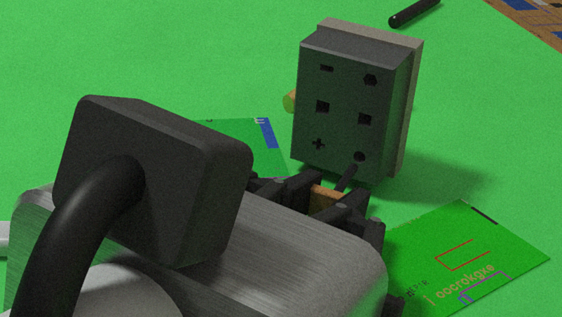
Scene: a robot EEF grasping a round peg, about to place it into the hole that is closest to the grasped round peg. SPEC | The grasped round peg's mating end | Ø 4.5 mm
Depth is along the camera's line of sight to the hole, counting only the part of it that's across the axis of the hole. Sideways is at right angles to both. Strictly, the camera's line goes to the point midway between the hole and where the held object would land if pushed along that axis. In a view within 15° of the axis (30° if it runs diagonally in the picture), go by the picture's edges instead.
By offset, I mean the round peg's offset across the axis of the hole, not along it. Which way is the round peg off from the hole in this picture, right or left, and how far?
Right, 1.1 mm

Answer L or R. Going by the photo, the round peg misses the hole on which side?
R

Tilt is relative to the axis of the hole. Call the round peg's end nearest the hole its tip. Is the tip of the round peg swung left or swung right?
It's swung left.
